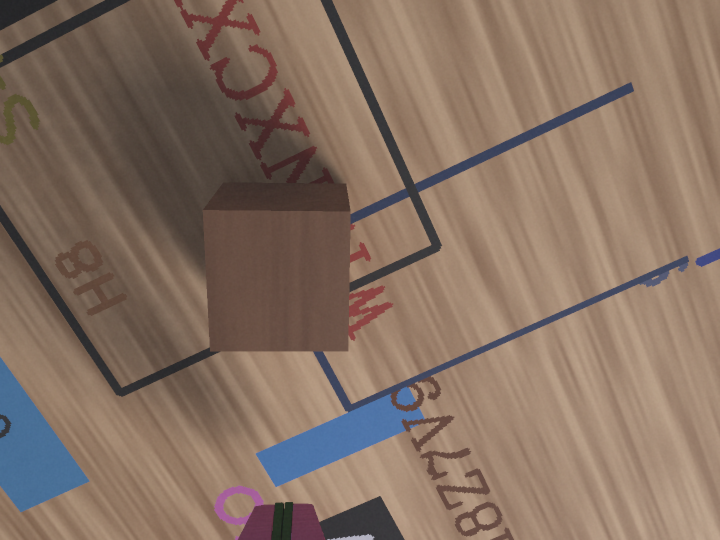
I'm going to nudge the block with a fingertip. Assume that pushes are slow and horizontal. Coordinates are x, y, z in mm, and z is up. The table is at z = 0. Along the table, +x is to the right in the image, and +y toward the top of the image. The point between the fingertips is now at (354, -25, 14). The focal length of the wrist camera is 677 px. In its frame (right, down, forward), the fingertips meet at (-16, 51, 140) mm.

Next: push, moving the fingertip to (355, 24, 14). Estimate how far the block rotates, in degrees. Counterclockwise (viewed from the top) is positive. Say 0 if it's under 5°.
0
